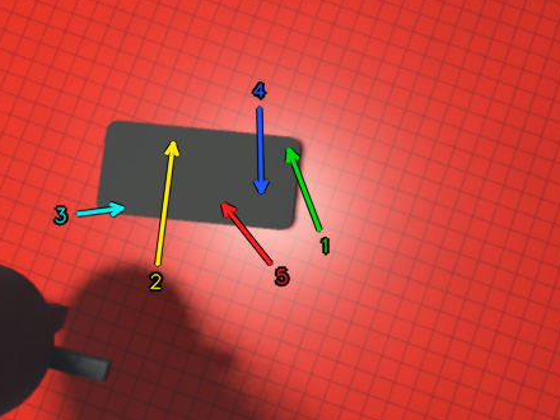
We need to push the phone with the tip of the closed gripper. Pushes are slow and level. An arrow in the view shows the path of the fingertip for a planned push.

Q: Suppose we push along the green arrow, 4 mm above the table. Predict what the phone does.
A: It slides, and turns counterclockwise by about 15° (seen from above).
